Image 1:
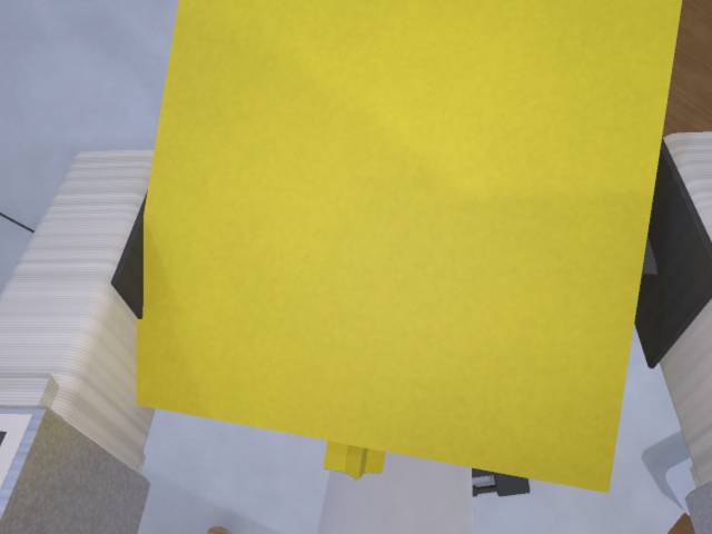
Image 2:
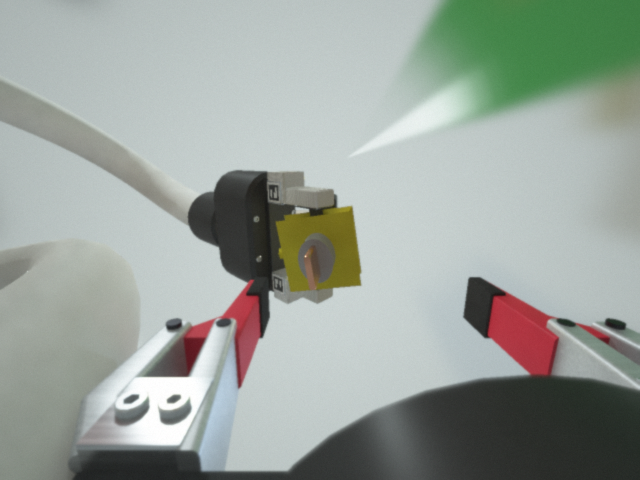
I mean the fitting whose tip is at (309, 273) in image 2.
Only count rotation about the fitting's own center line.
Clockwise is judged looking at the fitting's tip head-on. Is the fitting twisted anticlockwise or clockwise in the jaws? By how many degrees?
9° anticlockwise

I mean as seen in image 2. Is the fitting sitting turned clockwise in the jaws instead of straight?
no

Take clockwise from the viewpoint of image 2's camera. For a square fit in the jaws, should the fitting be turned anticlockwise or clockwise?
clockwise
